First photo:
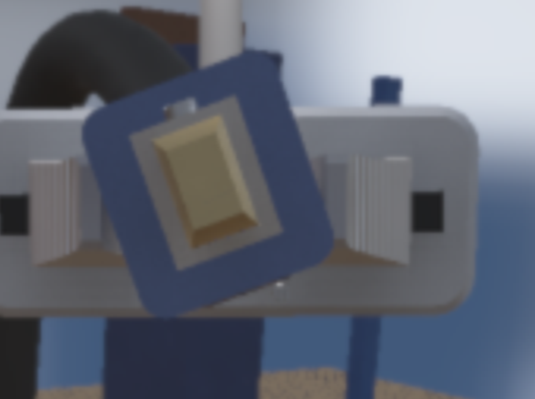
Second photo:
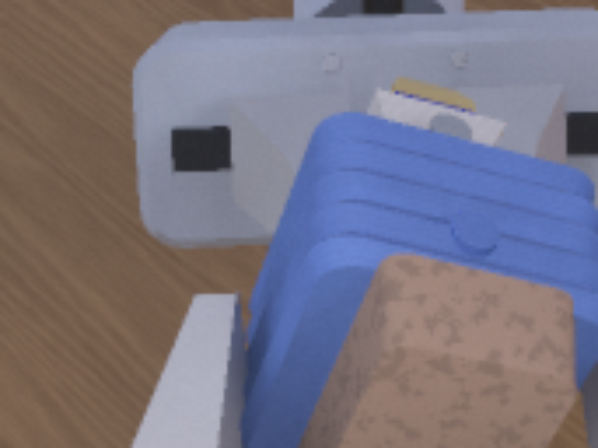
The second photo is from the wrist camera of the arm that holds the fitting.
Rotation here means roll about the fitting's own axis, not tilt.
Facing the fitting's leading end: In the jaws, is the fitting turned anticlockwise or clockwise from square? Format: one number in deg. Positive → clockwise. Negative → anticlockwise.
-20

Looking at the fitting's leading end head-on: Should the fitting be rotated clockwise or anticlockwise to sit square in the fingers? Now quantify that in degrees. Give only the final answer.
20° clockwise

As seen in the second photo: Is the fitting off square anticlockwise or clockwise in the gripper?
clockwise
